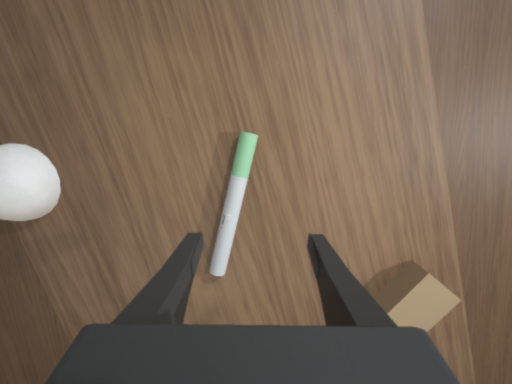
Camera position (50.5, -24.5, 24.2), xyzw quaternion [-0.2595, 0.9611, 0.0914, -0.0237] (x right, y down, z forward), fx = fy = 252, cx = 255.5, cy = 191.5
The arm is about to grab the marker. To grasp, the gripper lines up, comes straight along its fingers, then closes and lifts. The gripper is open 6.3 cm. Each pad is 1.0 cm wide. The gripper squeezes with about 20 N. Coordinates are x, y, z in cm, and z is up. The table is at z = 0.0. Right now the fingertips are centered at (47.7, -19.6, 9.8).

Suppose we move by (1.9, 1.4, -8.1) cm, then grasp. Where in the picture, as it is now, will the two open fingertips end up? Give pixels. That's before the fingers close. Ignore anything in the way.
(196, 208) and (264, 209)

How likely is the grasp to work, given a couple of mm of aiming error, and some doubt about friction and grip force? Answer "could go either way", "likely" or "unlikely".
unlikely
